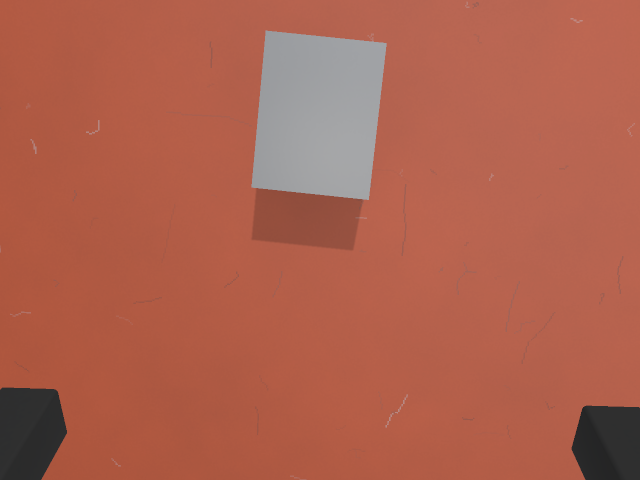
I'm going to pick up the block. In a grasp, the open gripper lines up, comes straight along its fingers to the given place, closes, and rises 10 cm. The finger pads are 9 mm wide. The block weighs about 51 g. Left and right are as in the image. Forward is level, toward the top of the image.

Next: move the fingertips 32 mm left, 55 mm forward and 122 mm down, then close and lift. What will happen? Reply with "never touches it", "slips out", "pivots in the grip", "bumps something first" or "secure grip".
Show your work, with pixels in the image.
Open fingertips: (120, 117) and (347, 122)
Their height above the table: 12 mm
Way in: a finger hits the block at (373, 156).
Answer: bumps something first
